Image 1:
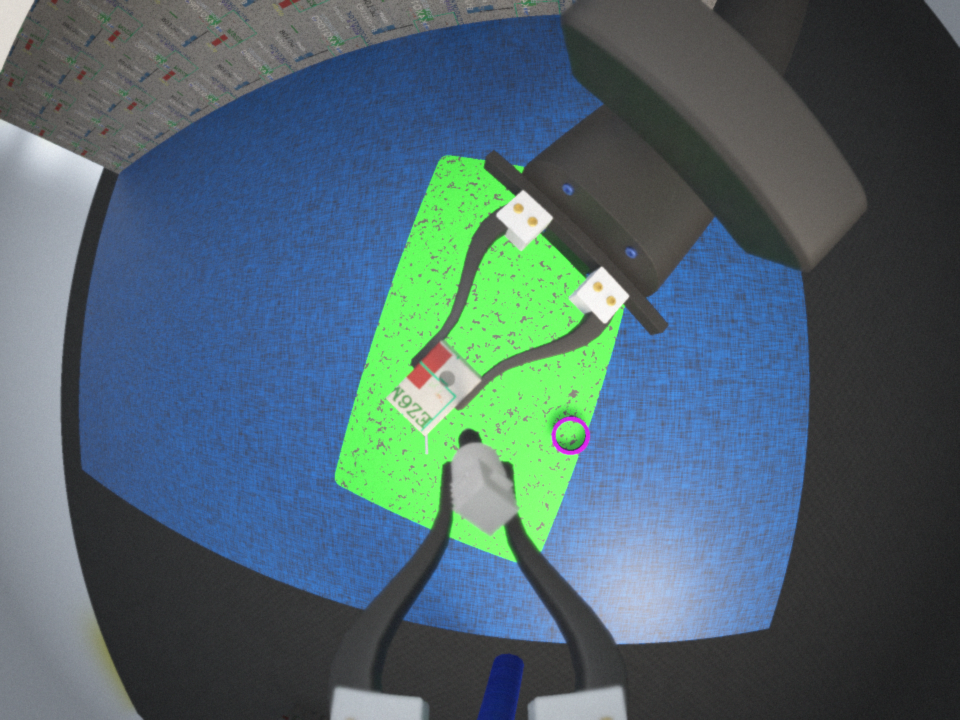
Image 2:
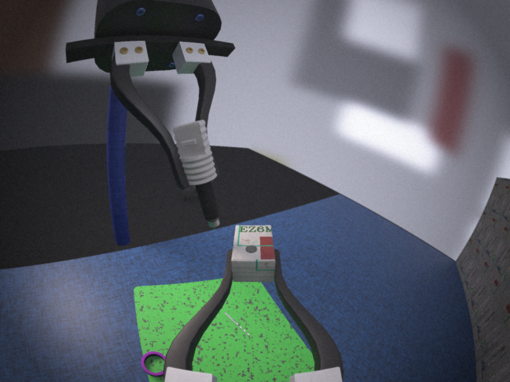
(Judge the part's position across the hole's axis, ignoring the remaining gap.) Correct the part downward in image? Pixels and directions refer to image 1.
No

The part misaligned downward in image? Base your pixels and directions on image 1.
Yes

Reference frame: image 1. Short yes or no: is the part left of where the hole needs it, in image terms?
No

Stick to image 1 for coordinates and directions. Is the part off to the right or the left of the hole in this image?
The right

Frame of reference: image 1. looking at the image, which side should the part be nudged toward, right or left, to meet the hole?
left

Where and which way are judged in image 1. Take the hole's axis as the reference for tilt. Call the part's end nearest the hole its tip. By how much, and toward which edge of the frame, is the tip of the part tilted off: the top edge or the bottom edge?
5° toward the top edge

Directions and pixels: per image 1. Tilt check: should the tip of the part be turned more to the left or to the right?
right
